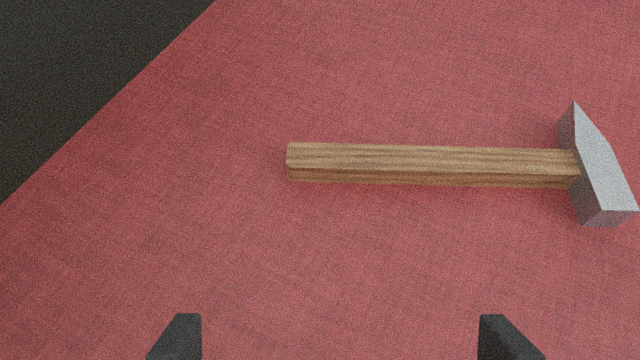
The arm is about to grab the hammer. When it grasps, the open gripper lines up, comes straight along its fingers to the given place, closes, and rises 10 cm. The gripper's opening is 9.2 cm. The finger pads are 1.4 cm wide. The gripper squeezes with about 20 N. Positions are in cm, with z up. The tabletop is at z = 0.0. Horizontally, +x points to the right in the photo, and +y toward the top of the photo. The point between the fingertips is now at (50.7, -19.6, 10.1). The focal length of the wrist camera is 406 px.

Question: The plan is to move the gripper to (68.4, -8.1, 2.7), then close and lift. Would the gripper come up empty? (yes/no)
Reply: no

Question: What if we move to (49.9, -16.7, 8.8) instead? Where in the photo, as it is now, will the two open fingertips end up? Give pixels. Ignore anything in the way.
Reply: (201, 267) and (431, 269)

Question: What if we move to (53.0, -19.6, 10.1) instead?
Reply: (271, 336) and (545, 337)

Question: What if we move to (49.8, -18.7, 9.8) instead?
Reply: (181, 311) and (442, 312)

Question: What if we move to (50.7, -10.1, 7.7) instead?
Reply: (241, 149) and (422, 151)

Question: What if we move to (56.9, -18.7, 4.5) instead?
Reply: (367, 341) and (563, 342)

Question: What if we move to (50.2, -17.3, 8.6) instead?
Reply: (206, 282) and (438, 283)
